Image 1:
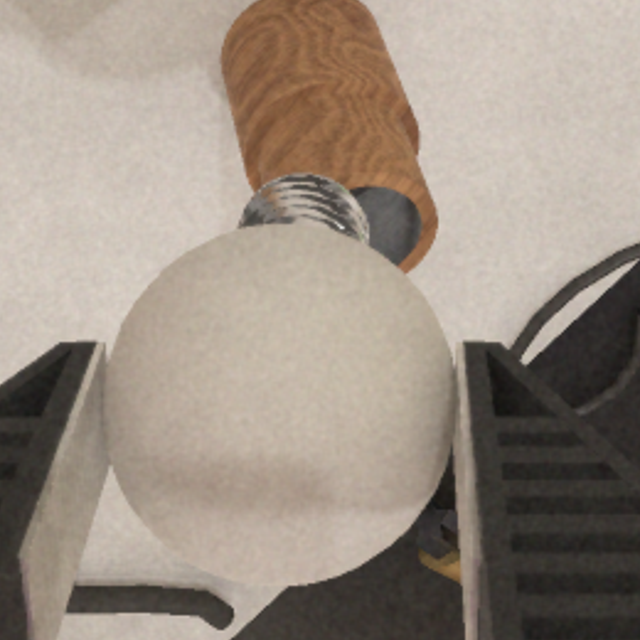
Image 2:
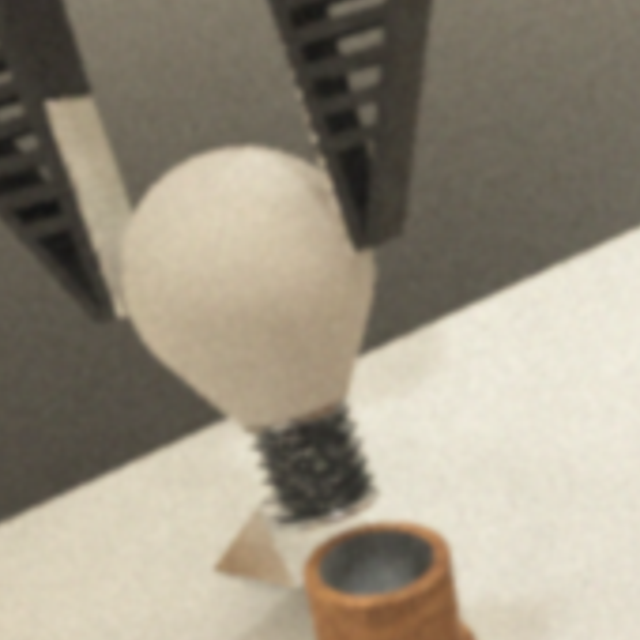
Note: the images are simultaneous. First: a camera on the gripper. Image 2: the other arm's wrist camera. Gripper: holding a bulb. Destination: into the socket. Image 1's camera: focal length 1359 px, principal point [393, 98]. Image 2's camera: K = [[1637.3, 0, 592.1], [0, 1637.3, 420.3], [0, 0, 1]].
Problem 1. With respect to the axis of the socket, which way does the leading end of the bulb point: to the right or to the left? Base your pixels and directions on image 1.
right
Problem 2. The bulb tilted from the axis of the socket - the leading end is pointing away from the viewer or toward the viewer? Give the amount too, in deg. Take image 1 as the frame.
away, 18°
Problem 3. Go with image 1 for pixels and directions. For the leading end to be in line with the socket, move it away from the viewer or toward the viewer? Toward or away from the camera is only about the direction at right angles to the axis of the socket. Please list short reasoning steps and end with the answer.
Image 1: leading end at [304, 228], socket at [359, 235]
Image 2: leading end at [329, 513], socket at [376, 561]
Let g be the gap along the axis, d the offset away from image 1's camera, and s the offset to the right in image 1
s ≈ -6.8 mm
In image 1 it looks -3.1 mm out along the axis: 0.7 g + 0.71 d + 0.02 s = -3.1
In image 2 it looks 8.6 mm out along the axis: 0.84 g - 0.54 d - 0.06 s = 8.6
Solving: g = 4.3 mm, d = -8.4 mm
Answer: away
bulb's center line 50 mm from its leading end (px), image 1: [272, 469]
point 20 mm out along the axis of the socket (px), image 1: [393, 342]
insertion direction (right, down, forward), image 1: [-0.23, -0.59, 0.77]
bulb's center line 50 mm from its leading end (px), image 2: [224, 197]
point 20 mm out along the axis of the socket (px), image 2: [356, 447]
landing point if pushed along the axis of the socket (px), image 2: [334, 536]
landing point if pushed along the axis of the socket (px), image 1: [298, 206]
